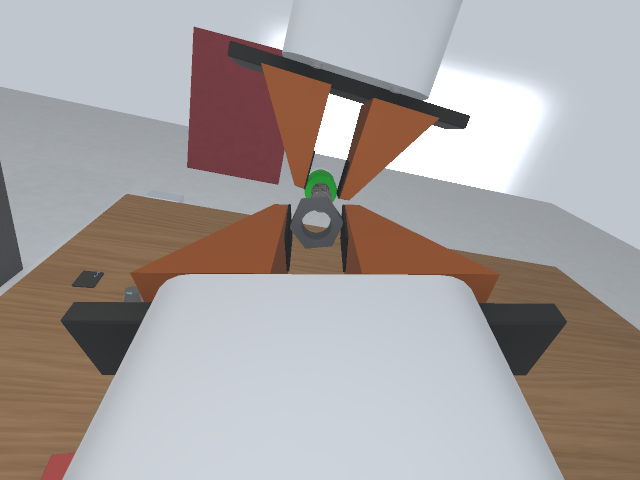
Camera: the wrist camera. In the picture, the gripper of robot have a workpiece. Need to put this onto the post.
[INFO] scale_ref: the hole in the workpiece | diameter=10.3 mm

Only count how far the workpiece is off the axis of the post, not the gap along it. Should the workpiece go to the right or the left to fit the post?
It should go to the right.
